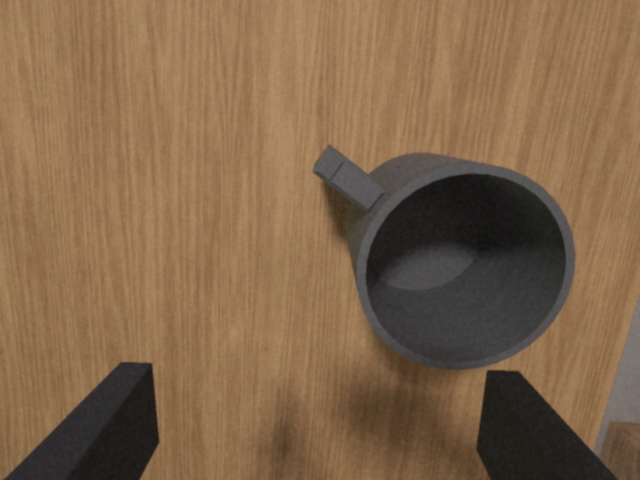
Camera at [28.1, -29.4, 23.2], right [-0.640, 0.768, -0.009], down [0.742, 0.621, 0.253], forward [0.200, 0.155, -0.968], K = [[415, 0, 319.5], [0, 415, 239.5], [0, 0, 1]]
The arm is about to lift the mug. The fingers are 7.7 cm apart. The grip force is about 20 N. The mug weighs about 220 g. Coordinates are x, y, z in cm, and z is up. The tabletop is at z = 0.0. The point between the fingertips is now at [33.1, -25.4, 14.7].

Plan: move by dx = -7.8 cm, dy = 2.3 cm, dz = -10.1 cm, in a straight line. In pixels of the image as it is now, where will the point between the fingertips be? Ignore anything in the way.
[474, 174]

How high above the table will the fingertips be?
4.7 cm

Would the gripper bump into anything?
Yes.
